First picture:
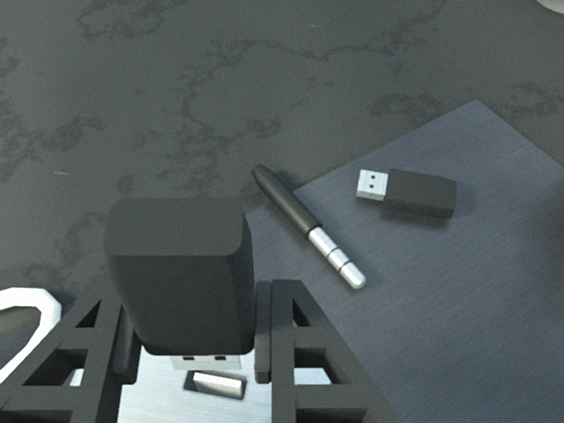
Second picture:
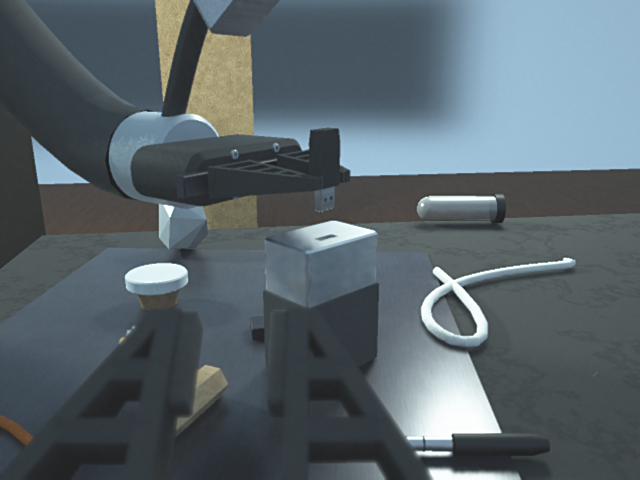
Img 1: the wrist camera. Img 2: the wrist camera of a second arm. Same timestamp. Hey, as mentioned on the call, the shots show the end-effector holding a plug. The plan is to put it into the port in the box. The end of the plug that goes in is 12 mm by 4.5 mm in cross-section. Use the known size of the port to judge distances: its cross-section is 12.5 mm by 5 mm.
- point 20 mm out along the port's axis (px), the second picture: (326, 200)
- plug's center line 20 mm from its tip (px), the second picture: (324, 170)
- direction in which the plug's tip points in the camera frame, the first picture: [-0.01, 0.60, 0.80]
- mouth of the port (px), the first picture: (215, 383)
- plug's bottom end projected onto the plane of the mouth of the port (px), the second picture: (324, 237)
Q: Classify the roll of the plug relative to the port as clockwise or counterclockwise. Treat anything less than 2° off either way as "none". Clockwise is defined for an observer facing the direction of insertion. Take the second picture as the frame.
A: counterclockwise
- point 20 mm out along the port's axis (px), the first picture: (205, 343)
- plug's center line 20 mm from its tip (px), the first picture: (195, 307)
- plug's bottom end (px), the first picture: (208, 358)
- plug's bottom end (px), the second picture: (324, 209)
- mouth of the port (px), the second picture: (326, 237)
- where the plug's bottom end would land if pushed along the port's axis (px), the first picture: (216, 387)
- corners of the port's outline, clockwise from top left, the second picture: (314, 238), (331, 234), (337, 236), (320, 240)
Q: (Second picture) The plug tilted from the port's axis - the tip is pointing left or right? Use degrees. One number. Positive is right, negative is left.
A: 0
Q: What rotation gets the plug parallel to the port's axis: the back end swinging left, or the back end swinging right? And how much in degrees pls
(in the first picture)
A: 0°
